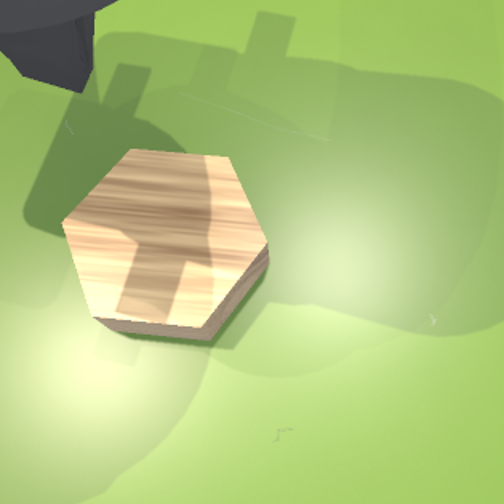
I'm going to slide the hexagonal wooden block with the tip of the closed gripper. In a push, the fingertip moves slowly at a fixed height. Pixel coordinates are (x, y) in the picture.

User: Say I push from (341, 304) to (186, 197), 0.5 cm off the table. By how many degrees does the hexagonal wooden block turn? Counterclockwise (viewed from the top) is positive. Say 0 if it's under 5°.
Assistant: 47
